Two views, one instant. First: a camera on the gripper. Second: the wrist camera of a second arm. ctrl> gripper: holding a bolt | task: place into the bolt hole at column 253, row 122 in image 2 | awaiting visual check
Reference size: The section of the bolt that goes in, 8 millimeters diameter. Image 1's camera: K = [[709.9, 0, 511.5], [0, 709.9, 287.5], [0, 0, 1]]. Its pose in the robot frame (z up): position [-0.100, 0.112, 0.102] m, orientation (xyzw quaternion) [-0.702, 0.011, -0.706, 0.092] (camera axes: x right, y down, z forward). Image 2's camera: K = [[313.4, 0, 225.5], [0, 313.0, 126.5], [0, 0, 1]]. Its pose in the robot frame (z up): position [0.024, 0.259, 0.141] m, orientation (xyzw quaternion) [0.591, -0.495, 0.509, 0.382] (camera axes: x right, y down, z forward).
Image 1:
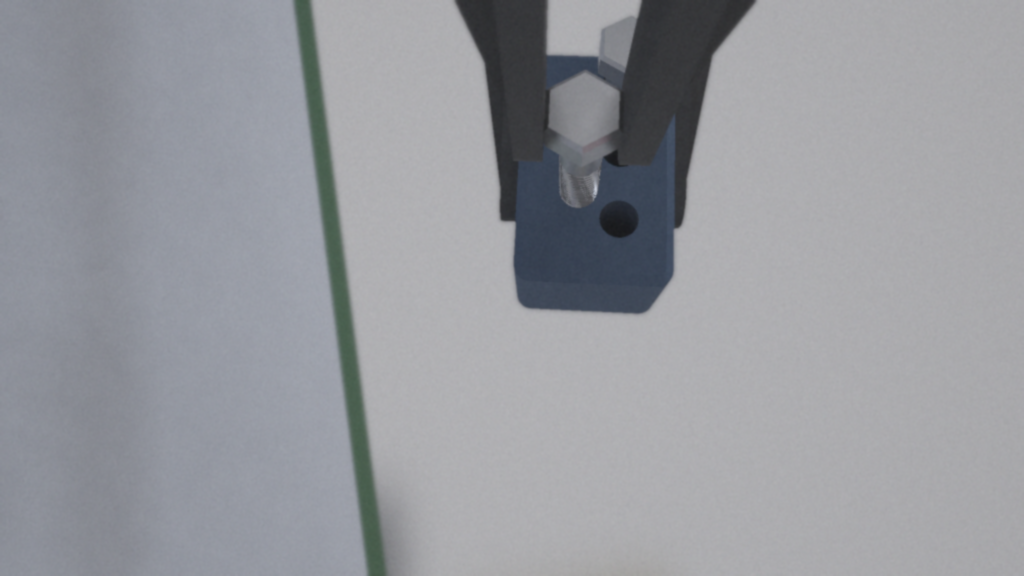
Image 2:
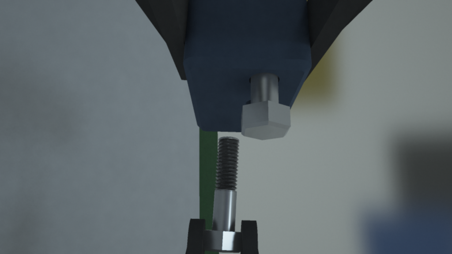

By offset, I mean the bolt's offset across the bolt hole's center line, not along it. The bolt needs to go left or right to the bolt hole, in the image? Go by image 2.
Right
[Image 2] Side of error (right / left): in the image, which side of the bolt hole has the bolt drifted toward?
Left
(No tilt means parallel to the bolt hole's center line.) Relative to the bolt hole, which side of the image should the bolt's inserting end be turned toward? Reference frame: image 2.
Left
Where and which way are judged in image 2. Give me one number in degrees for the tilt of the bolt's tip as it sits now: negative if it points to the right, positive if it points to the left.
-2°
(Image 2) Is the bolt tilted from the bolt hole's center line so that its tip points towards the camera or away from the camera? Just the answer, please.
towards
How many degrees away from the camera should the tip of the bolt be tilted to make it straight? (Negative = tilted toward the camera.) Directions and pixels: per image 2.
3°
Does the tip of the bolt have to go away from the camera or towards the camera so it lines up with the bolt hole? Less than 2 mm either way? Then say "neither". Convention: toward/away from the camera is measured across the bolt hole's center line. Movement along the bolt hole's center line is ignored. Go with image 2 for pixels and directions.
away
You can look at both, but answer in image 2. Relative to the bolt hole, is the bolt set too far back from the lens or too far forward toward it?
Too far forward toward the lens, 3.4 mm.
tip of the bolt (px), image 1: x=578, y=190
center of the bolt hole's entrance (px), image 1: x=619, y=219
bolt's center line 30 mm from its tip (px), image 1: x=582, y=131
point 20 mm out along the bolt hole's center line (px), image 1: x=630, y=184
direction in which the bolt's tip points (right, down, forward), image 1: [0.07, 0.20, 0.98]
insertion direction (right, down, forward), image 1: [0.03, 0.24, 0.97]
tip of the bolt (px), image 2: x=228, y=139
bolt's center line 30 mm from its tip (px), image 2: x=223, y=224
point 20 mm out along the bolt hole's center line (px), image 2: x=254, y=173
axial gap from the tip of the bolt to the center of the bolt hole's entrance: 0.82 cm
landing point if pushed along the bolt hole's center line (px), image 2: x=229, y=118
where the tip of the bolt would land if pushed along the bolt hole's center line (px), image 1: x=576, y=204
